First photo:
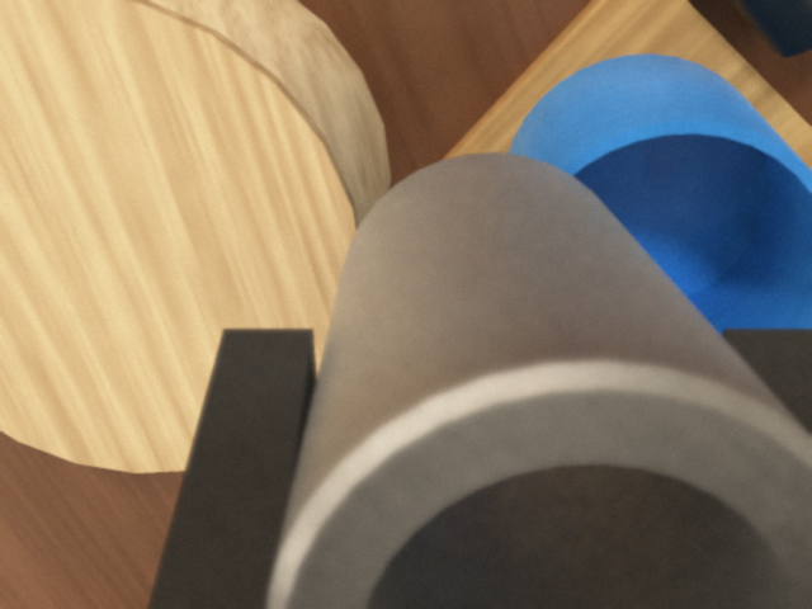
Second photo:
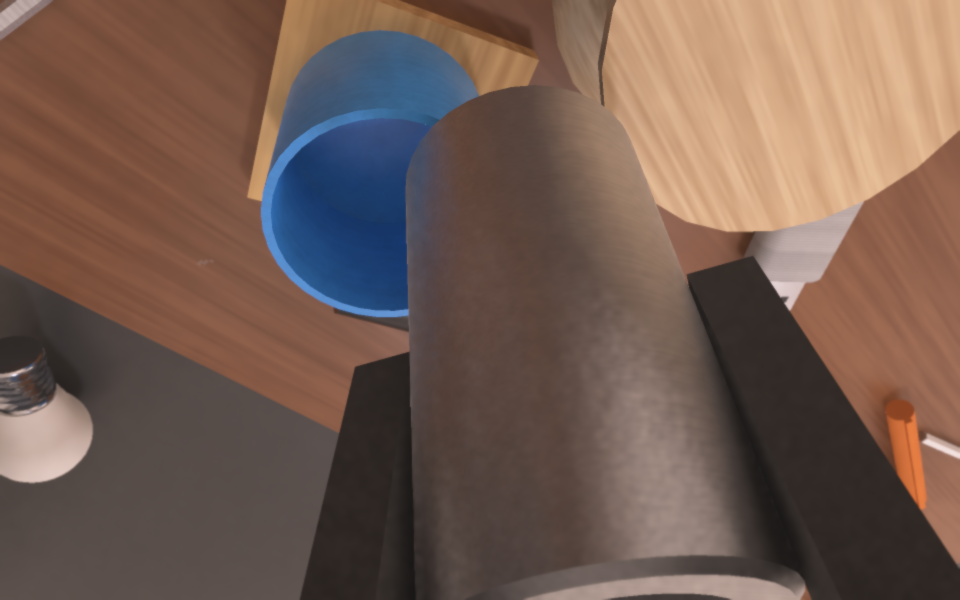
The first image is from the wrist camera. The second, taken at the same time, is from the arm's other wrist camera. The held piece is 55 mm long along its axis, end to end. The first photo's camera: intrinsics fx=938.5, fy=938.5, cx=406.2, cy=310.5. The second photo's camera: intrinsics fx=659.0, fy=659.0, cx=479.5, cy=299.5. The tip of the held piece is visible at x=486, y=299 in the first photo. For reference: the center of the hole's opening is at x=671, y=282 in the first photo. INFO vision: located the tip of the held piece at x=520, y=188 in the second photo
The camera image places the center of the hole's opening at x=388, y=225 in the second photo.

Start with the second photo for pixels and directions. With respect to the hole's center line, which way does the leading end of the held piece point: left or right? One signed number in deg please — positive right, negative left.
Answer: +3
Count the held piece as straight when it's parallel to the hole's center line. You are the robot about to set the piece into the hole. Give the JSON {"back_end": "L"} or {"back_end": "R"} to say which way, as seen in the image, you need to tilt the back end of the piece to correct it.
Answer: {"back_end": "R"}
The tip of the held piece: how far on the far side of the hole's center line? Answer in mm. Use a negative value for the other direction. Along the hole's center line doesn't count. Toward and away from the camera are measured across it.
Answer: -5.1
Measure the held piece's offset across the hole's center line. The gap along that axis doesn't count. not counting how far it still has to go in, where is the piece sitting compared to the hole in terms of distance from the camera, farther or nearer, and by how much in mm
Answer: nearer, 5.1 mm
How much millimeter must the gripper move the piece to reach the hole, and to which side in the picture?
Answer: 18.8 mm to the left
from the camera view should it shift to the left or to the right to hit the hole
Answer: to the left
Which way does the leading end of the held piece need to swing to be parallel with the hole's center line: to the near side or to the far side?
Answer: far side
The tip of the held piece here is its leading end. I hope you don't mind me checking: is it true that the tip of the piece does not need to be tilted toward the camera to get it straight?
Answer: Yes
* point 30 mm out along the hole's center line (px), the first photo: x=736, y=449
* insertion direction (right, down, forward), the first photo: [0.08, -0.46, 0.88]
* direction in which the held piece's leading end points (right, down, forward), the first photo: [0.00, -0.33, 0.94]
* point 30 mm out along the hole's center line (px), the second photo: x=392, y=378
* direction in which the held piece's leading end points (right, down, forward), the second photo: [-0.09, -0.76, 0.65]
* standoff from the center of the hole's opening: 4.1 mm
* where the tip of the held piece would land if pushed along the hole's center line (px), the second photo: x=516, y=173
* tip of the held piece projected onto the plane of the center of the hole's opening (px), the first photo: x=486, y=282
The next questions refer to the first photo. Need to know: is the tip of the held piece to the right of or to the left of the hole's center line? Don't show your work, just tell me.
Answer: left
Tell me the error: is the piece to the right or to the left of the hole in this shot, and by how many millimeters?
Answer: To the left, 19.1 millimeters
